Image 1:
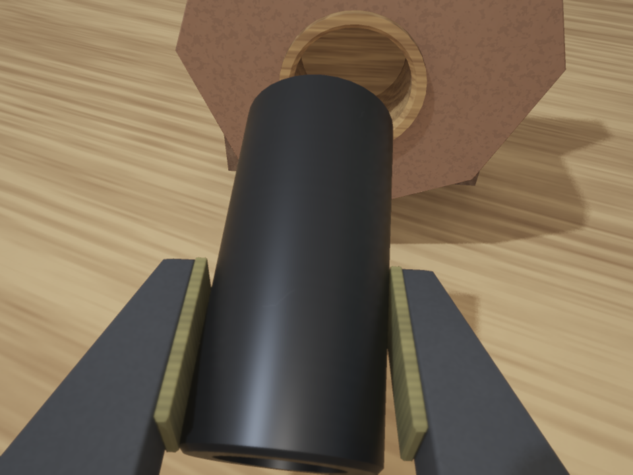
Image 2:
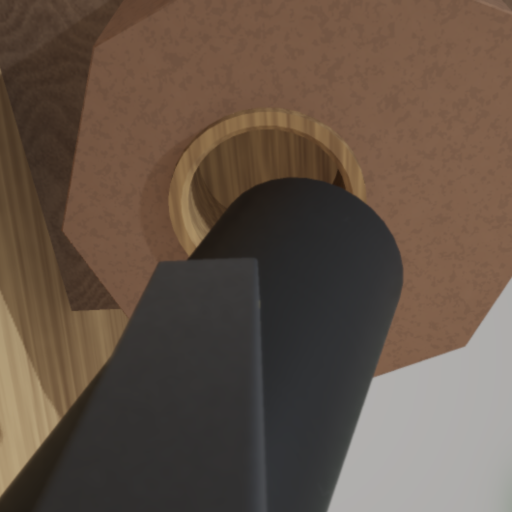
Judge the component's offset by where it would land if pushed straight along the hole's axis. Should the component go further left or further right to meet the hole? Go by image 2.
left
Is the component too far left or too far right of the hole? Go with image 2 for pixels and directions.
right
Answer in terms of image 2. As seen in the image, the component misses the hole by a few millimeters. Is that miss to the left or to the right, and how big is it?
To the right, 6.5 mm
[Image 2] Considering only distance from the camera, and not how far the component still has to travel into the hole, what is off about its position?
It is too close to the camera
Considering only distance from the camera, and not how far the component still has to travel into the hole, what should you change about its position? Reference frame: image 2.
Move it farther from the camera
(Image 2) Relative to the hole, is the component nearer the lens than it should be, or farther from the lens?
Nearer
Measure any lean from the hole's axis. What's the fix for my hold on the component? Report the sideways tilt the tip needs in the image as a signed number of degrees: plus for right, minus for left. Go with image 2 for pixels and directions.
-17.7°
